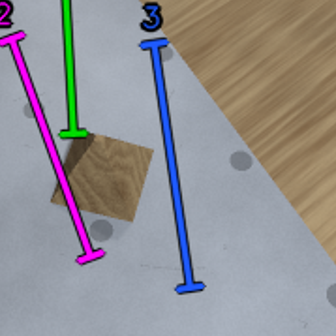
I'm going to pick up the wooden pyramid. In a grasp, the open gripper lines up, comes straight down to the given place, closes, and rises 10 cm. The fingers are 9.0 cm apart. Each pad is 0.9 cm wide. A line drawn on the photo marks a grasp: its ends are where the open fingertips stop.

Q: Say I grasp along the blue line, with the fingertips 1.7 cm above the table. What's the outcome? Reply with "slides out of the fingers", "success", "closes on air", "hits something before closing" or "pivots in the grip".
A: closes on air
